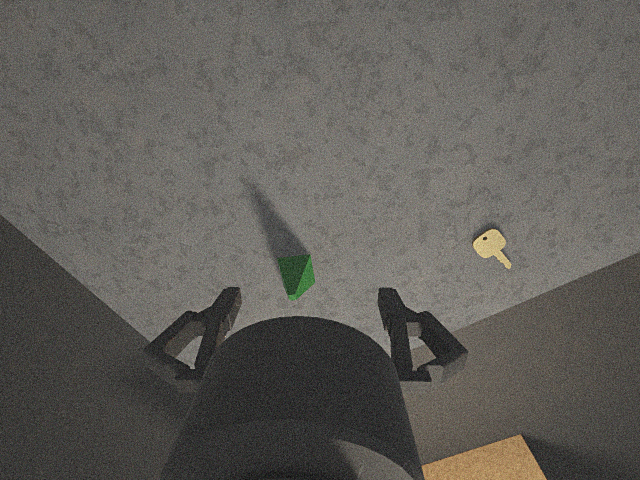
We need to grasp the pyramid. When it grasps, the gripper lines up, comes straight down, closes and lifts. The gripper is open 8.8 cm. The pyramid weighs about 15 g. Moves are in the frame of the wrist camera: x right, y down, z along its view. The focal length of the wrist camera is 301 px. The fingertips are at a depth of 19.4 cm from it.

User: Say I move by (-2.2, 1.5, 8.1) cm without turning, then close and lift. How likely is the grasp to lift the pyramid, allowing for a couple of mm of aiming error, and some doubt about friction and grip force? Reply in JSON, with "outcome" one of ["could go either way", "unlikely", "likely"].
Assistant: {"outcome": "unlikely"}

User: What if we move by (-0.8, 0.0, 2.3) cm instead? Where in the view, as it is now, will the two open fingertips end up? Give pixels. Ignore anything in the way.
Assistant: (238, 289) and (360, 289)

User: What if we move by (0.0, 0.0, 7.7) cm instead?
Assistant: (263, 279) and (361, 279)

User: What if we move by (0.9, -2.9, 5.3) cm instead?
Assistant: (269, 248) and (376, 247)

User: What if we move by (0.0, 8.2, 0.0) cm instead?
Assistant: (241, 422) and (377, 423)
